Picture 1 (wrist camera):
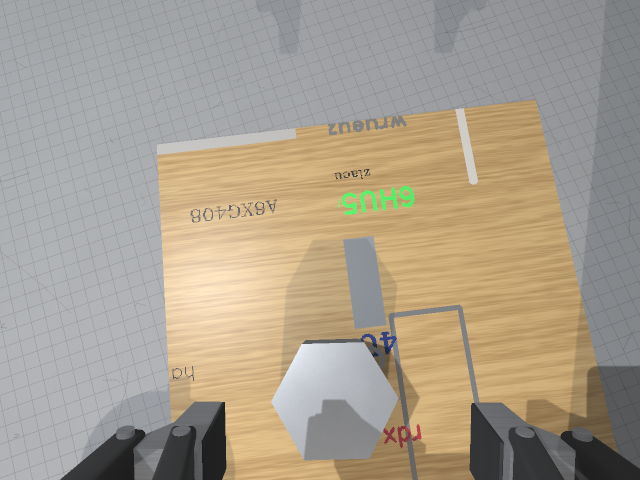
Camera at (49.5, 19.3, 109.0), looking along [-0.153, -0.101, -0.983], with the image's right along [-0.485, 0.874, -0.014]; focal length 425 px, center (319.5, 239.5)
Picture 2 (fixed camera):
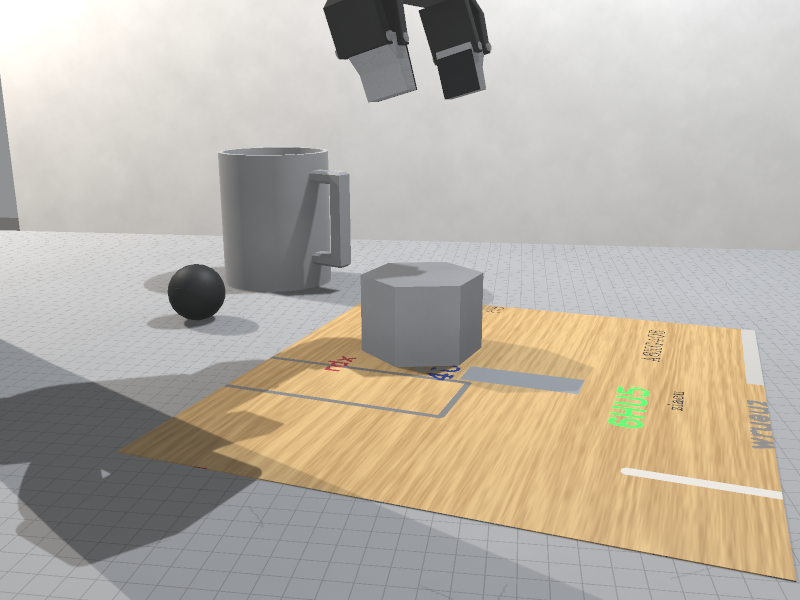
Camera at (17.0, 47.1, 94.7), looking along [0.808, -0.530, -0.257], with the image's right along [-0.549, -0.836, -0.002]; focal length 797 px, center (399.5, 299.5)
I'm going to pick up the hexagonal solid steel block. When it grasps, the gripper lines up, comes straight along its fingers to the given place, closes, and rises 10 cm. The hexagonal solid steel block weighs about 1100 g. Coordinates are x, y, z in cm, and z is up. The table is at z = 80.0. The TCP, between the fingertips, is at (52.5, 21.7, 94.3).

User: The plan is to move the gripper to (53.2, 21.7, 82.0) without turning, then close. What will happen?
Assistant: It's held firmly, and lifts cleanly.

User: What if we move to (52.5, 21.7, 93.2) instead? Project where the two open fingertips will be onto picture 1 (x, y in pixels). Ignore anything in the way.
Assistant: (232, 427) and (460, 428)

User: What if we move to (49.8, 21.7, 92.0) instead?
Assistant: (275, 355) and (480, 355)

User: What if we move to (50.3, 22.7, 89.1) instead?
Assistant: (295, 372) and (472, 372)

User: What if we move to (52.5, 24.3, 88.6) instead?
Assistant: (304, 431) and (480, 432)

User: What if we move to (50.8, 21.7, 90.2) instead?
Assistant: (268, 373) and (454, 374)
